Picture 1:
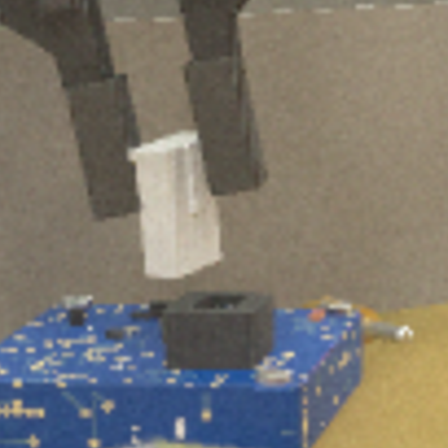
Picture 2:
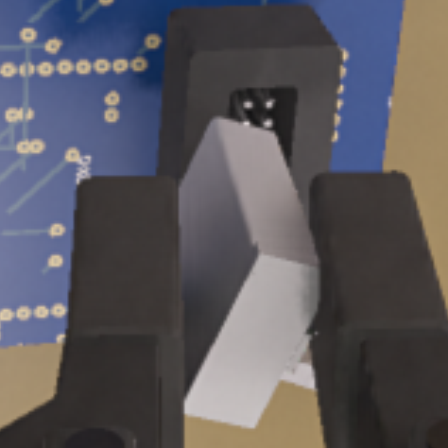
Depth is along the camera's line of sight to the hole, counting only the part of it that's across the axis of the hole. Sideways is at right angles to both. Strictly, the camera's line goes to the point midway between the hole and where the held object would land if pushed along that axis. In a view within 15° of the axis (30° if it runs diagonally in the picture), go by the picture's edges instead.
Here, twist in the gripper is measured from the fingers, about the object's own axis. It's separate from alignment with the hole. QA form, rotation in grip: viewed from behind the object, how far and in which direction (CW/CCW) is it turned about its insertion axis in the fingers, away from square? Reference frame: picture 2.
23° CW
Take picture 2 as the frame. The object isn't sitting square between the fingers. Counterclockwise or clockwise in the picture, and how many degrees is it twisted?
Clockwise, 23°
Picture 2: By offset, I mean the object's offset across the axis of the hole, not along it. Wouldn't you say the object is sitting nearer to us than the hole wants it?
Yes
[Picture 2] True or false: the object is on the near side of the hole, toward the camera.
True
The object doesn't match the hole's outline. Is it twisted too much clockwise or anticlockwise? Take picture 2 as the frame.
clockwise
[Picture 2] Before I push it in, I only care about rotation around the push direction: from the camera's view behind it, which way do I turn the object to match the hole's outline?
Counterclockwise
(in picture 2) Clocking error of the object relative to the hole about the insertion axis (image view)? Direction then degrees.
CW 18 deg
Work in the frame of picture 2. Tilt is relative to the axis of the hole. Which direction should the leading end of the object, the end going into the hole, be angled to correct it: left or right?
left
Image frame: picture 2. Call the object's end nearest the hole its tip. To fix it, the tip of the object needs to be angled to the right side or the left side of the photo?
It needs to be angled to the left side.
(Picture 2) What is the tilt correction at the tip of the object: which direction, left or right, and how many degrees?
Left, 5°
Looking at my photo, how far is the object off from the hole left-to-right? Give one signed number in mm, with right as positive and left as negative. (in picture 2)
-6 mm
